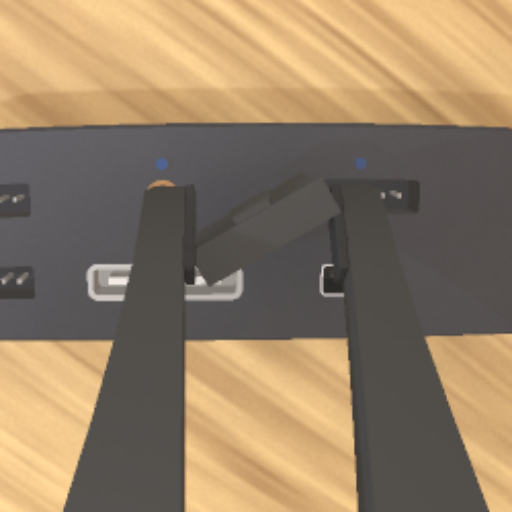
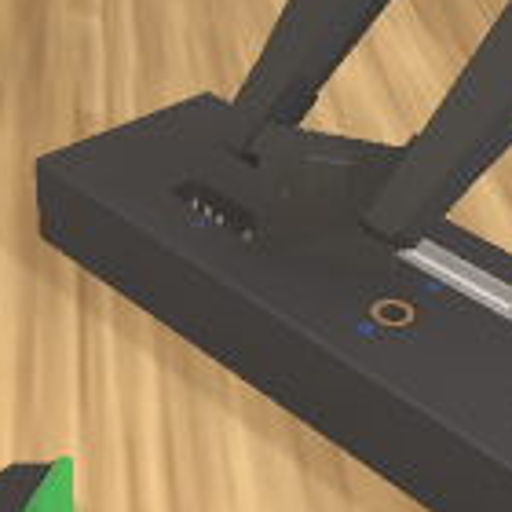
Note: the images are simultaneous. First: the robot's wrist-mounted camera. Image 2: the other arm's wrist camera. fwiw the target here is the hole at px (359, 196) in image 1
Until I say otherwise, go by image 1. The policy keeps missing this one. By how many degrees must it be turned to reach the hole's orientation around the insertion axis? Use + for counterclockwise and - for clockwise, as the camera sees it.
-30°

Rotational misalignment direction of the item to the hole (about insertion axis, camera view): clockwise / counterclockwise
counterclockwise

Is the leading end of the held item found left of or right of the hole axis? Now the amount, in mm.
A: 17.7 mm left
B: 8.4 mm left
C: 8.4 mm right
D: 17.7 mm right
A

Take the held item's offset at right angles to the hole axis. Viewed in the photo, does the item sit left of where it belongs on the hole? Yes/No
Yes

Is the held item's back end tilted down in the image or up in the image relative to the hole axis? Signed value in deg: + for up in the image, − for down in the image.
0

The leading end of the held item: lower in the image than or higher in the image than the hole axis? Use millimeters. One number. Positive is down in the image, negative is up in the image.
3.4

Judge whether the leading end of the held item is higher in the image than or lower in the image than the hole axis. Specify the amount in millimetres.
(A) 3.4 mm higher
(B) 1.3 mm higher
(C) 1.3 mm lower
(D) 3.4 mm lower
D

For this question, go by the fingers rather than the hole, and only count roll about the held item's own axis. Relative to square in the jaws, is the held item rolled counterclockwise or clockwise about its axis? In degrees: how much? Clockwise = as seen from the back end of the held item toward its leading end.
Counterclockwise, 30°
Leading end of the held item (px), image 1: (257,215)
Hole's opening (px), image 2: (227,212)
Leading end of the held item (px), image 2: (325,253)
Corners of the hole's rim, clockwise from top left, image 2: (167,191), (195,178), (290,235), (262,249)
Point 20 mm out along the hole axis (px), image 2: (231,97)
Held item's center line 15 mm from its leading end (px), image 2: (332,166)
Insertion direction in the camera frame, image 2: [-0.07, 0.82, 0.57]
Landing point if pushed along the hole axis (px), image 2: (325,254)
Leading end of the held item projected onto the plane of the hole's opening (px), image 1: (257,215)

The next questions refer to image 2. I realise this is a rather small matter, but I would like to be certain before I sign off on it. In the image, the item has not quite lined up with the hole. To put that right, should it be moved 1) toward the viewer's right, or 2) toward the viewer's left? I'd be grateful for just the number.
2

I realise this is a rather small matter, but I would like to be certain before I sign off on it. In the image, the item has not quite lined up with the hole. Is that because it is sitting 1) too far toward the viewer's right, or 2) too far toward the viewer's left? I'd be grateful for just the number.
1
